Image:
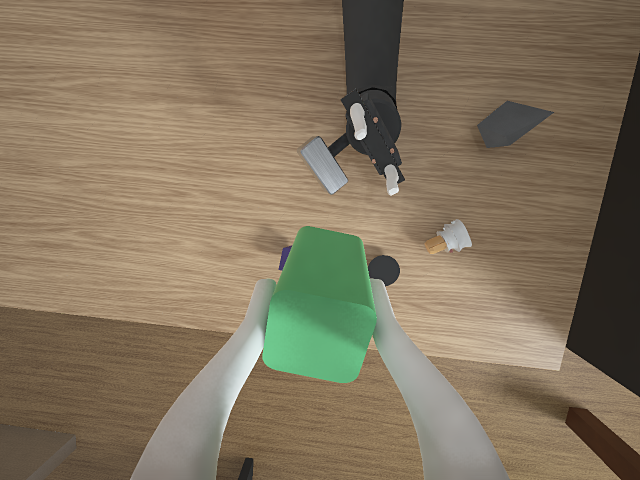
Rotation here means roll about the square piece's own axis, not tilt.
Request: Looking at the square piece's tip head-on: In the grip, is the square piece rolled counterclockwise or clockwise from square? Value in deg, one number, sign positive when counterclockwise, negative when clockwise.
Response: 11

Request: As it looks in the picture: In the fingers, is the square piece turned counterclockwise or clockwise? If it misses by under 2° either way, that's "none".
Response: Clockwise
